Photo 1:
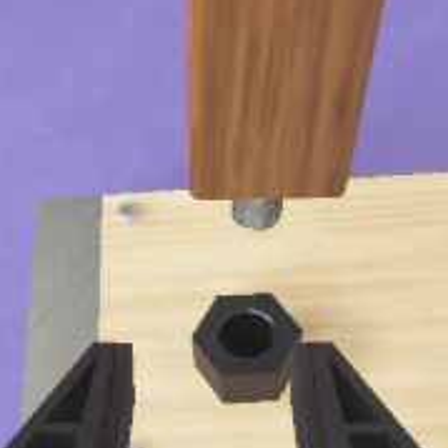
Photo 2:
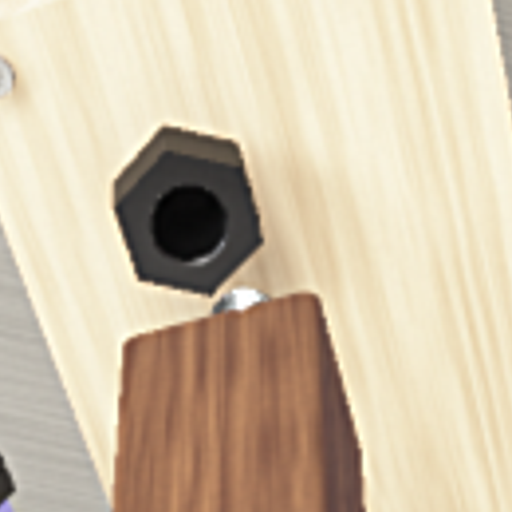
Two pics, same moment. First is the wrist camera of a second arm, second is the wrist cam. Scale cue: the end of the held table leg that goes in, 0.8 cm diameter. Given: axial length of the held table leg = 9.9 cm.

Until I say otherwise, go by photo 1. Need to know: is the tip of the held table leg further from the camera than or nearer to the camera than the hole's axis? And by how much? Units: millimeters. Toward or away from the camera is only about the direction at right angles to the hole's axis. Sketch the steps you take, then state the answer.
Photo 1: tip at (255, 211), hole at (246, 333)
Photo 2: tip at (244, 319), hole at (189, 225)
Let g be the gap along the axis, d the offset away from photo 1's camera, and s the offset to the right in photo 1
s ≈ 2.2 mm
In photo 1 it looks 18.2 mm out along the axis: 0.56 g + 0.83 d - 0.01 s = 18.2
In photo 2 it looks 5.1 mm across the axis (right is positive): 0.99 d + 0.17 s = 5.1
Solving: g = 25.5 mm, d = 4.8 mm
Answer: 4.8 mm further
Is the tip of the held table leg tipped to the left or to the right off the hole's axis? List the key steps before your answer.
Tip at (255, 211)
30 mm back along its center line: (270, 67)
If it were straight, that would be at (251, 53)
The difference has a component of 18.5 px to the right
At about 8.05 px/mm, that's 18.5 / 8.05 = 2.3 mm
Its tail end leans asin(2.3 / 30) = 4° that way, so its tip points to the left
Answer: left
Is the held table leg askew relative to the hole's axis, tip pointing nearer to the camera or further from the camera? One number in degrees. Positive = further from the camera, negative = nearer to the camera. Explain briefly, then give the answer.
Tip at (255, 211)
30 mm back along its center line: (270, 67)
If it were straight, that would be at (251, 53)
The difference has a component of 13.5 px nearer to the camera
At about 5.47 px/mm, that's 13.5 / 5.47 = 2.5 mm
Its tail end leans asin(2.5 / 30) = 5° that way, so its tip points further from the camera
Answer: 5
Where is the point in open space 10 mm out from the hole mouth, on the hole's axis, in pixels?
(244, 298)
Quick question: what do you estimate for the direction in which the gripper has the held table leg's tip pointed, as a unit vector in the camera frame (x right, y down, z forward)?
[-0.02, 0.48, 0.87]
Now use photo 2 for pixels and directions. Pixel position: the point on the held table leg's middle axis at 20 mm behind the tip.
(244, 418)
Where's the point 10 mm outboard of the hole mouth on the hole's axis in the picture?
(192, 257)
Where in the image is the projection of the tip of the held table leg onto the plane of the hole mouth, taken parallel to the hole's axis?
(231, 232)
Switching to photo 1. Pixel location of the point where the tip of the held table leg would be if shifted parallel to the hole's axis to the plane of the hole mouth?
(258, 309)
